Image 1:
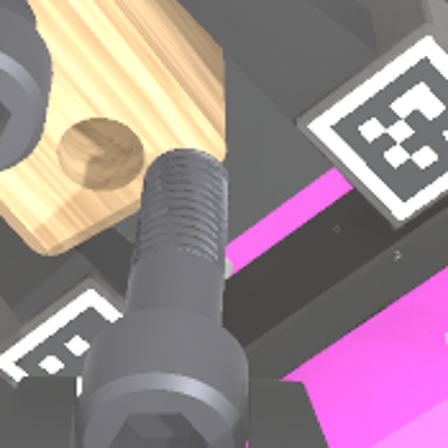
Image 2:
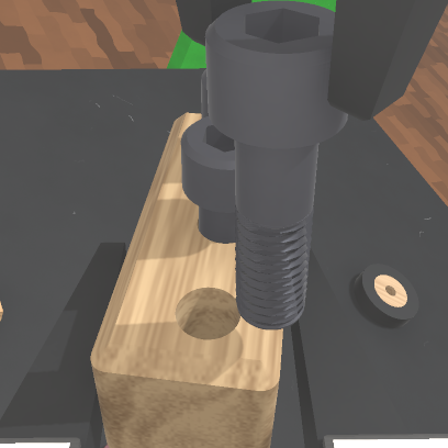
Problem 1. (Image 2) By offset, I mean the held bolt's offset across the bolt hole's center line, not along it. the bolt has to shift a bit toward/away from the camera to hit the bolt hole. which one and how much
away, 3.9 mm
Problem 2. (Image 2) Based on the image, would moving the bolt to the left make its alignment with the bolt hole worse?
No
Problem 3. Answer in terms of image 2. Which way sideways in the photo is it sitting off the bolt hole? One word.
right
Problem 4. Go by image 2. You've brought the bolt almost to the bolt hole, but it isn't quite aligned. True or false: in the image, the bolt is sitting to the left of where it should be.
False
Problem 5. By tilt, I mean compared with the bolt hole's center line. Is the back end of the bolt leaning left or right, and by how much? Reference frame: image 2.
Left, 2.5°
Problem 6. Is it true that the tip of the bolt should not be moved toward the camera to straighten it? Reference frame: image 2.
Yes
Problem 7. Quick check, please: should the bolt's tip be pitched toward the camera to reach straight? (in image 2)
No
